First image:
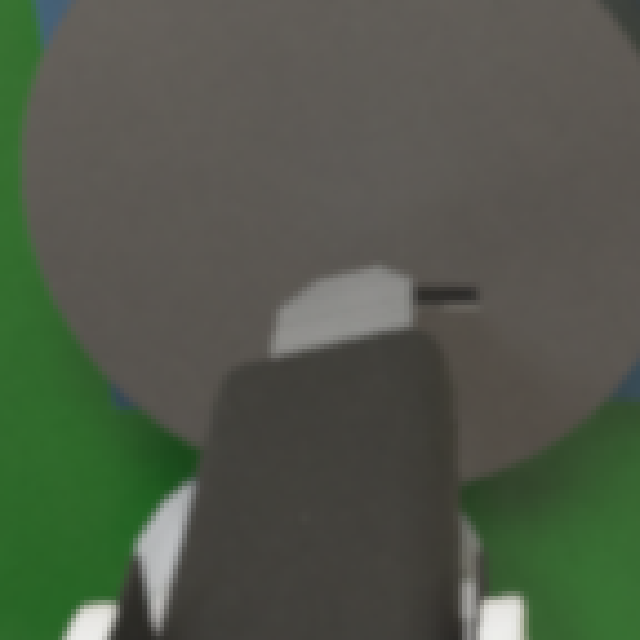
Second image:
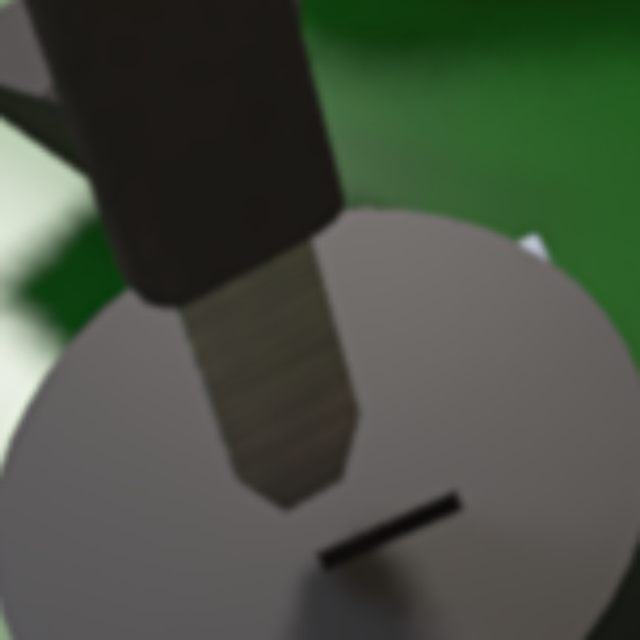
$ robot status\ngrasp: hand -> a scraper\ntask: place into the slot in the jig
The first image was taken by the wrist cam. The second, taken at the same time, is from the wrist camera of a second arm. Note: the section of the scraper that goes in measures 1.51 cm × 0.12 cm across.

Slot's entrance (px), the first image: (408, 298)
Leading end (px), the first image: (348, 276)
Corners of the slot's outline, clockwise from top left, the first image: (338, 291), (476, 288), (477, 306), (340, 308)
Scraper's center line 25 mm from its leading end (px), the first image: (341, 353)
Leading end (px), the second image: (313, 495)
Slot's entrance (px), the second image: (390, 531)
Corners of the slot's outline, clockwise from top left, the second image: (318, 553), (454, 492), (462, 508), (325, 569)
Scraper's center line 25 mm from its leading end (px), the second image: (261, 329)
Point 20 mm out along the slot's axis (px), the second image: (350, 427)
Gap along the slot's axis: 4.5 mm
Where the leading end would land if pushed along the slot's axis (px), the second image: (322, 517)
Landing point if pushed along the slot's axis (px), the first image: (352, 258)
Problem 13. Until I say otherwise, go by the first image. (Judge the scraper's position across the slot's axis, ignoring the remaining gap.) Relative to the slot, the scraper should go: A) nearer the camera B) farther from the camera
B
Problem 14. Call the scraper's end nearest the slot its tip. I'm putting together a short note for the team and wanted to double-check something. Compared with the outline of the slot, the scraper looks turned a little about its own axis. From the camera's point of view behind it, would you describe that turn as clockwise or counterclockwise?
Counterclockwise
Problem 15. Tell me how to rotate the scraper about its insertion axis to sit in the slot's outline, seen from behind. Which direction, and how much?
Clockwise, 11 degrees
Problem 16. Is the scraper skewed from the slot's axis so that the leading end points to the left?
Yes
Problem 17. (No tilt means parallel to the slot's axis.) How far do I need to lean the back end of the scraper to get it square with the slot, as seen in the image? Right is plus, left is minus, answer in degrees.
-2°
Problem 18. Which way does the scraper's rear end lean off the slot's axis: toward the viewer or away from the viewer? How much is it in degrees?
9 degrees toward
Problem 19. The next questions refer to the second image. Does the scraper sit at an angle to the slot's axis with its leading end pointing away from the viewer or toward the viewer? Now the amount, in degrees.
8 degrees toward
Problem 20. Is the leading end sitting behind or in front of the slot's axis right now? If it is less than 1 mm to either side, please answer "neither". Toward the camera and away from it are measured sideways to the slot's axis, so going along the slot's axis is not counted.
Behind
